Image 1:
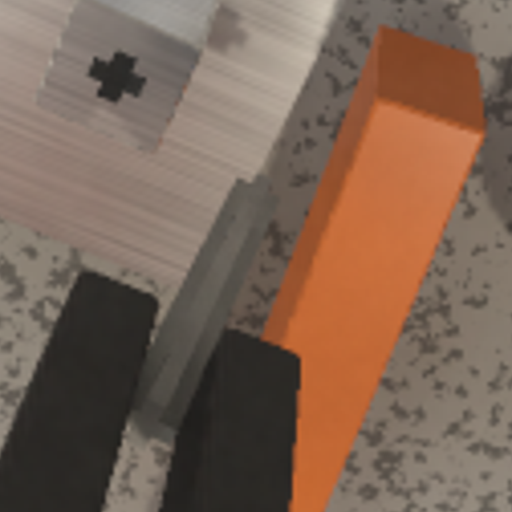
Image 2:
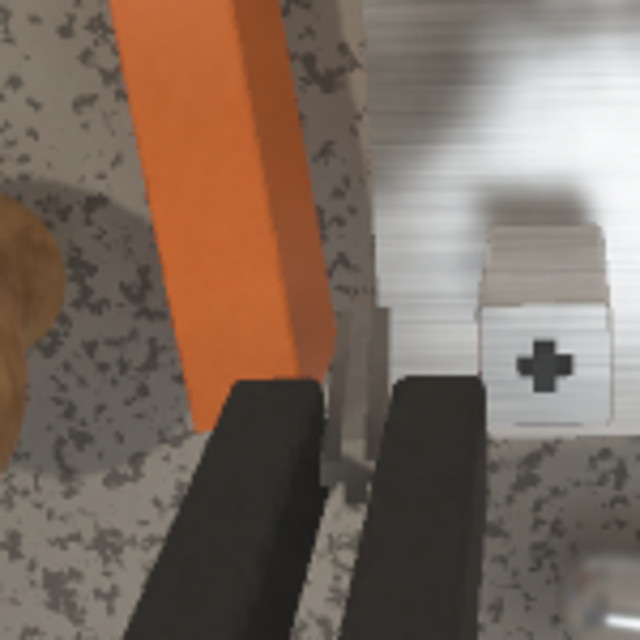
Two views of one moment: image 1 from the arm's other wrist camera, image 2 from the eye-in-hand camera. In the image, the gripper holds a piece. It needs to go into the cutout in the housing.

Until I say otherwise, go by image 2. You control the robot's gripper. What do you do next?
Tilt the piece's back end 5.9 deg to the left and 5.8 deg further from the camera, pivoting on its tip. Shift the piece 26.9 mm to the right and 3.1 mm further from the camera. Then guide it straight in.
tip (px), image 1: x=255, y=193
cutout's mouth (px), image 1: x=116, y=77
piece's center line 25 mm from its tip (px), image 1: x=208, y=292
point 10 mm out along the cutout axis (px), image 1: x=101, y=108
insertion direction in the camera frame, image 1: [0.04, -0.36, 0.93]
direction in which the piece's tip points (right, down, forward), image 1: [0.18, -0.37, 0.91]
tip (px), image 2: x=365, y=317
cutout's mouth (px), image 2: x=545, y=365
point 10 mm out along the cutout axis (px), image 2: x=544, y=398
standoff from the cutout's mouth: 0.7 mm
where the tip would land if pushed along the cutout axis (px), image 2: x=365, y=315
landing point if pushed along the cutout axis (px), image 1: x=256, y=191
